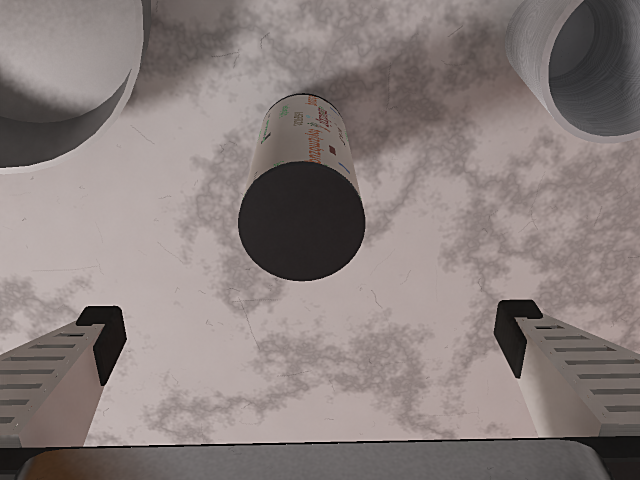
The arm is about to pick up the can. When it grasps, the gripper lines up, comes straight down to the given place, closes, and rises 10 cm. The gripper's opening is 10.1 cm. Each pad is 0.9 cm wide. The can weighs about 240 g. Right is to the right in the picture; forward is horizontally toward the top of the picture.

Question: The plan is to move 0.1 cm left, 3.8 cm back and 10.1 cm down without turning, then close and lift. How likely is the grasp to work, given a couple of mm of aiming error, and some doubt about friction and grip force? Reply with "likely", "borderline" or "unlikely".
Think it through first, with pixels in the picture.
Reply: Open fingertips: (197, 266) and (418, 263)
Their height above the table: 11.9 cm
Way in: clear.
The fingers overlap it by 1.5 cm from their tips.
They meet a corner or a slope.
That's too steep for friction to hold.
Answer: unlikely

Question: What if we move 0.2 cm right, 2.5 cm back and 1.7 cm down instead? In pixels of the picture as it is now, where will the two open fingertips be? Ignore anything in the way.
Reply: (159, 358) and (475, 353)

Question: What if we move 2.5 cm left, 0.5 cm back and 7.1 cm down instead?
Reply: (114, 229) and (376, 226)
